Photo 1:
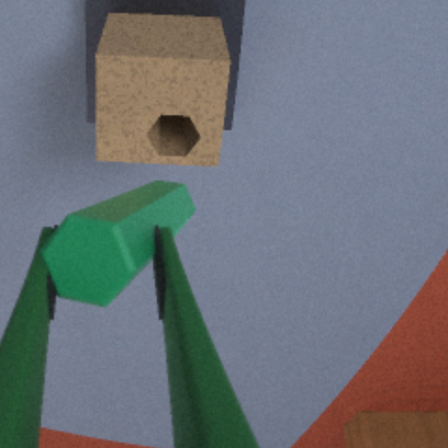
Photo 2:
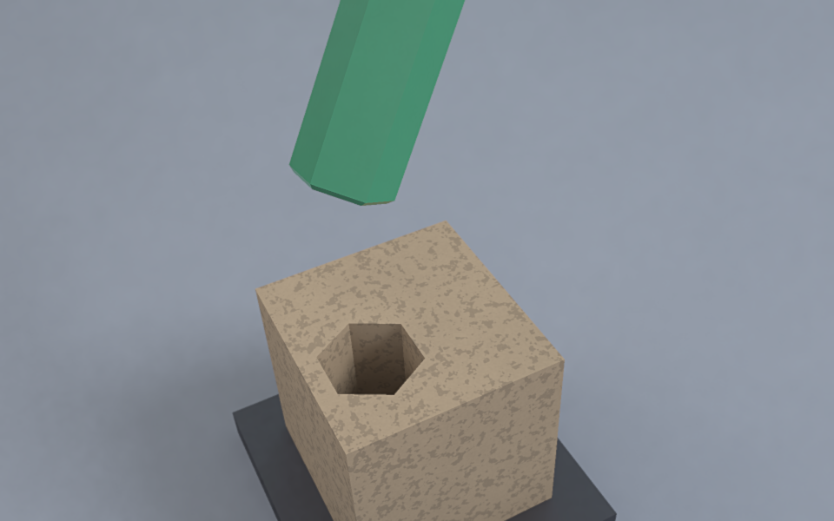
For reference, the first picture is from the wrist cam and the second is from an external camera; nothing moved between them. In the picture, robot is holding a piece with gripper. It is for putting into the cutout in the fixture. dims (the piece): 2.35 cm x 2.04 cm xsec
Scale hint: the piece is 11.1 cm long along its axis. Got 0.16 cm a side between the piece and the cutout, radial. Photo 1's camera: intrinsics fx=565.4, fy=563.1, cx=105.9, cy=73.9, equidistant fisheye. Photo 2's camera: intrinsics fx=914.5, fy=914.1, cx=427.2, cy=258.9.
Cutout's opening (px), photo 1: [173, 136]
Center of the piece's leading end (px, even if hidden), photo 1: [168, 205]
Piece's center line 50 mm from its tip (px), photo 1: [142, 223]
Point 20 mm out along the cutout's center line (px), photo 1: [173, 158]
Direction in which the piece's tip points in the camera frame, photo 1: [0.28, 0.11, 0.96]
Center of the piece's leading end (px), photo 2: [340, 188]
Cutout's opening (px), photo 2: [370, 357]
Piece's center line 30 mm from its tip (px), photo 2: [385, 51]
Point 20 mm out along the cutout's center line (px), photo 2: [363, 300]
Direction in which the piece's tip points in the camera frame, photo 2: [-0.33, 0.90, 0.27]
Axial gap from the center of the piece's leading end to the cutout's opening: 53 mm
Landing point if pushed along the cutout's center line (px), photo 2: [361, 356]
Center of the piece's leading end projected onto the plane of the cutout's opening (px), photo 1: [170, 138]
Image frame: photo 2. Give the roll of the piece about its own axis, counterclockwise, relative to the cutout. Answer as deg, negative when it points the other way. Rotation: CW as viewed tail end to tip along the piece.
-1
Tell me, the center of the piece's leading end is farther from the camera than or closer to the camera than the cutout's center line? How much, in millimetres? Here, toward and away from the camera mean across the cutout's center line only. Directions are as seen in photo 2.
Farther, 1 mm
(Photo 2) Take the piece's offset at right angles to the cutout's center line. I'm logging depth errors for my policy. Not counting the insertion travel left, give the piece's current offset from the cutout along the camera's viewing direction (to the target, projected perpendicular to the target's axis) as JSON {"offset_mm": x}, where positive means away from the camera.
{"offset_mm": 1}
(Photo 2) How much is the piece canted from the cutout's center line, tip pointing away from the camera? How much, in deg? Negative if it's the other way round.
-22
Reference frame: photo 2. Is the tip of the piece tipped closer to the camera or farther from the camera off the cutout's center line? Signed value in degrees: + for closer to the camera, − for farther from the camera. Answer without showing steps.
22
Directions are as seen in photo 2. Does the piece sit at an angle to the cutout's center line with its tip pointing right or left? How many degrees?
Left, 25°
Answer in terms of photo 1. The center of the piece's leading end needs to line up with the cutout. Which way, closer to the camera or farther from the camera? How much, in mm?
Closer, 2 mm
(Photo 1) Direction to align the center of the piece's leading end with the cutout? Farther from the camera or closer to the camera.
Closer
